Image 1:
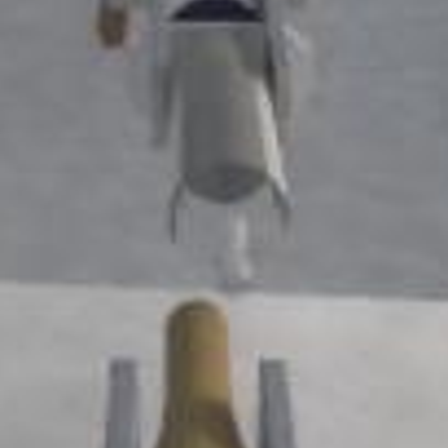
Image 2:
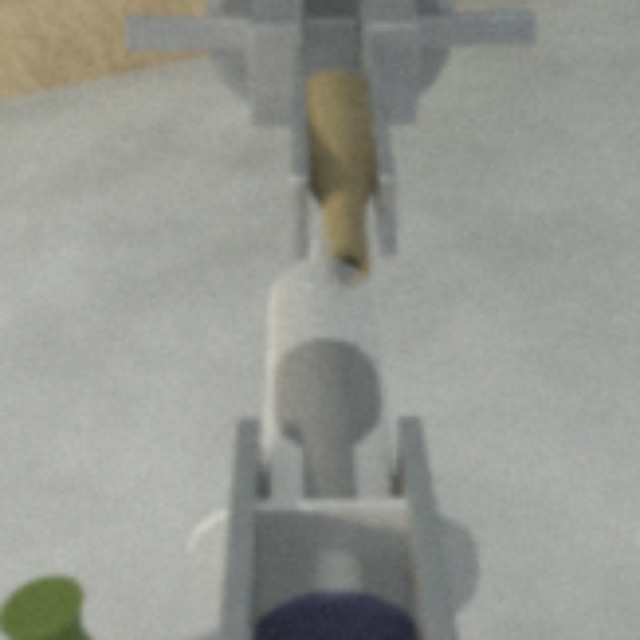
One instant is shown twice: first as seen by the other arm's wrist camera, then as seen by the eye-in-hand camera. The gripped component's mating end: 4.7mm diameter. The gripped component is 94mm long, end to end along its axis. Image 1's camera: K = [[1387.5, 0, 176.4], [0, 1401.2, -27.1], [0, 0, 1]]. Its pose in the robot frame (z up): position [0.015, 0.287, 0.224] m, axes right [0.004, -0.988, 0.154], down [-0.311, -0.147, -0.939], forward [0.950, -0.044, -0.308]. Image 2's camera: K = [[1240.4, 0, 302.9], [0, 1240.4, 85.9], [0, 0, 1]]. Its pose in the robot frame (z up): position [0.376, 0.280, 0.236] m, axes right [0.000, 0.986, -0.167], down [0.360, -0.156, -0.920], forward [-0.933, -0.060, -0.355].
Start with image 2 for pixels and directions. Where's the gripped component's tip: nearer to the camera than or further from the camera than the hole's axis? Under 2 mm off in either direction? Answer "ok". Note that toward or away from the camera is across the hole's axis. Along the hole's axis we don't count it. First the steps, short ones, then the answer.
Image 2: tip at [321, 245], hole at [348, 269]
Image 1: tip at [233, 286], hole at [196, 328]
Let g be the gap along the axis, d the offset away from image 2's camera, and s the offset to the right in image 2
s ≈ -4.7 mm
In image 2 it looks -4.7 mm out along the axis: 0.52 g + 0.86 d + 0.02 s = -4.7
In image 1 it looks 5.1 mm out along the axis: 0.51 g - 0.86 d + 0.06 s = 5.1
Solving: g = 0.8 mm, d = -5.8 mm
Answer: Nearer
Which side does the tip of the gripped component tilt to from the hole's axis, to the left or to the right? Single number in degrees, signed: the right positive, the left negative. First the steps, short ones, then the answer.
Tip at [321, 245]
50 mm back along its center line: [327, 420]
If it were straight, that would be at [327, 420]
The difference has a component of 0.0 px to the right
At about 6.98 px/mm, that's 0.0 / 6.98 = 0.0 mm
Its back end leans asin(0.0 / 50) = 0° that way
Answer: 0
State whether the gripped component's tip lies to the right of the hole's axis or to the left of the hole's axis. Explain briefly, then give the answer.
Tip at [321, 245], hole at [348, 269]
Gap along the axis ≈ 0.8 mm
Pushed straight in, it lands at [320, 242]
Its miss has a component of 25.9 px to the left
Scale that way ≈ 5.5 px/mm
Offset = 25.9 / 5.5 = 4.7 mm
Answer: Left
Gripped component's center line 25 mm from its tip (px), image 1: [227, 202]
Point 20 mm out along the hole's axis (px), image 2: [352, 331]
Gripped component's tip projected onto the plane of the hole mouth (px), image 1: [234, 290]
